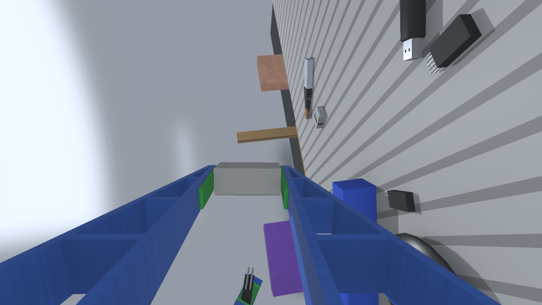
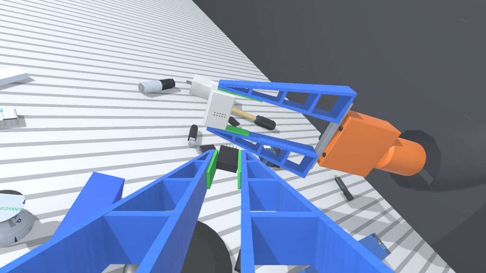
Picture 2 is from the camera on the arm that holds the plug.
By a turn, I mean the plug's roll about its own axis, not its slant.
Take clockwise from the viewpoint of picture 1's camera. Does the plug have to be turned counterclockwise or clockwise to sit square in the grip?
clockwise

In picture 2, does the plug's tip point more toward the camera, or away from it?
away
